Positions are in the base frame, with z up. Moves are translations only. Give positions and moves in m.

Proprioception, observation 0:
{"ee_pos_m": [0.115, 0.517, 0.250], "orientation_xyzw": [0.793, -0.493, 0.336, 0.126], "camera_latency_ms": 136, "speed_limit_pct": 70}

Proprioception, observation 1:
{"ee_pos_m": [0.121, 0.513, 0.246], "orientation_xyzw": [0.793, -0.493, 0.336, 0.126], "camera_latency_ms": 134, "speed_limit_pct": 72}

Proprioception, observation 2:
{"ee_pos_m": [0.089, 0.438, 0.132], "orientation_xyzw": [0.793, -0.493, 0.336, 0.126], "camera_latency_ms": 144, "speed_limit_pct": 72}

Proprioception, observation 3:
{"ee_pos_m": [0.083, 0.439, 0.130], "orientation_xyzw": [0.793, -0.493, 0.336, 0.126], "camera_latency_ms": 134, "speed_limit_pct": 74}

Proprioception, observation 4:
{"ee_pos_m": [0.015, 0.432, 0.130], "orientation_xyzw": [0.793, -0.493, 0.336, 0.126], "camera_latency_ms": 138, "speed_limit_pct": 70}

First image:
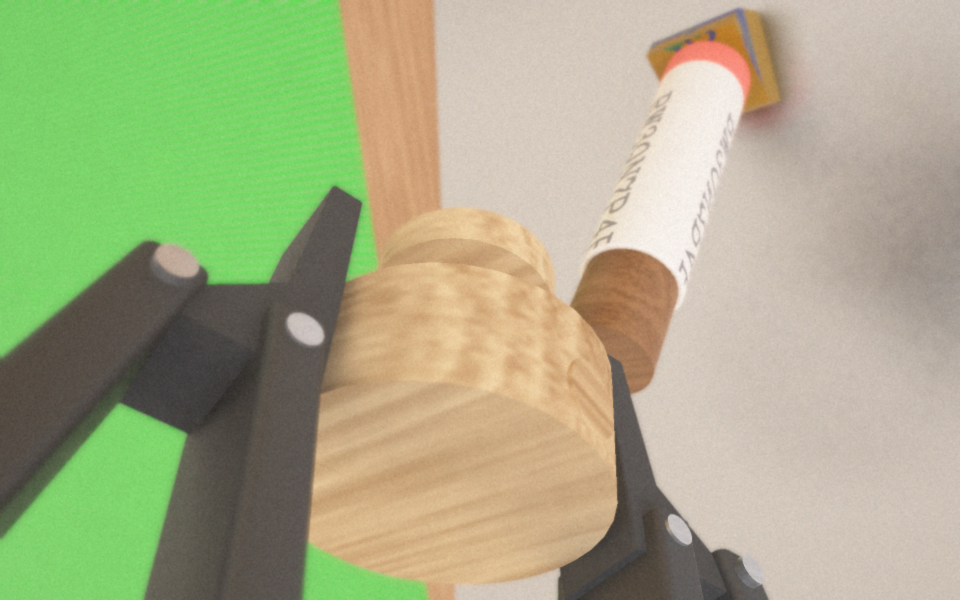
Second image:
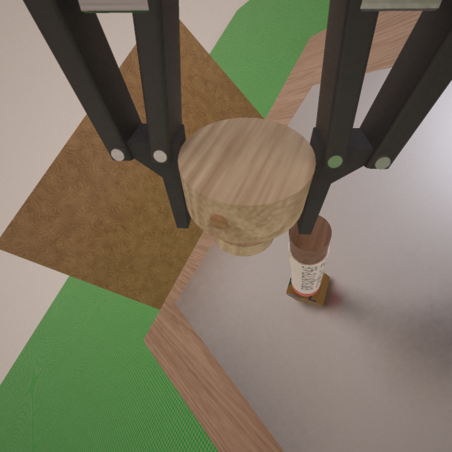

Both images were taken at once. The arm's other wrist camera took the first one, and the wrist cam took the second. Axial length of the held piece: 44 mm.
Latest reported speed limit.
70%
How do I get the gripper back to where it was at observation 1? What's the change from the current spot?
[0.106, 0.081, 0.116]
